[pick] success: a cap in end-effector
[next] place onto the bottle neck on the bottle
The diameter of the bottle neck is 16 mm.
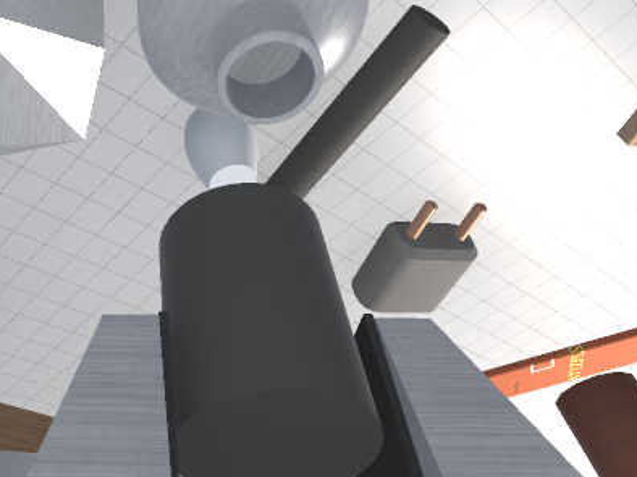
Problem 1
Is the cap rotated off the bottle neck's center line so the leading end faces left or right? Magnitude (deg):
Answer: 0°

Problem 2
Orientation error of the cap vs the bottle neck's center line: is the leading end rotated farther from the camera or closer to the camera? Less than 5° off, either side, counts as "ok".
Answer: ok

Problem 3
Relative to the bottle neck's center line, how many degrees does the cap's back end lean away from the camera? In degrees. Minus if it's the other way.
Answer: -1

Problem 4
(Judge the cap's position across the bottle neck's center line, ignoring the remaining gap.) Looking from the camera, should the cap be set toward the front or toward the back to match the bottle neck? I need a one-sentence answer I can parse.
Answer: It should be set toward the front.

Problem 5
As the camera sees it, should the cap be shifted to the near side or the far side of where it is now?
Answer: the near side

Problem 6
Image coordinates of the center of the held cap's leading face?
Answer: (238, 244)

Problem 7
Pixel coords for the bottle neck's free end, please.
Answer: (269, 81)

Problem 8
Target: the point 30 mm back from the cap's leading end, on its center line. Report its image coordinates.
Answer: (273, 443)

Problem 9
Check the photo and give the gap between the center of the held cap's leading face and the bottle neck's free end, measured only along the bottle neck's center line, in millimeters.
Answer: 24.5 mm

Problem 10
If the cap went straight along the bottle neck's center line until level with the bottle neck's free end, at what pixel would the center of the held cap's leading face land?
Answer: (219, 135)
